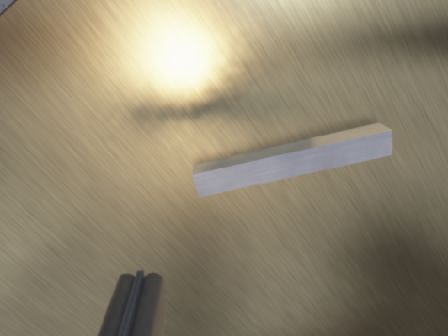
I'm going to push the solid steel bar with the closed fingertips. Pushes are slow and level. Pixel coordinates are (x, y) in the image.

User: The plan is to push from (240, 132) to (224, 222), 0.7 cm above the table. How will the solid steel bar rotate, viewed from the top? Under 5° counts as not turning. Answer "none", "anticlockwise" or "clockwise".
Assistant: anticlockwise
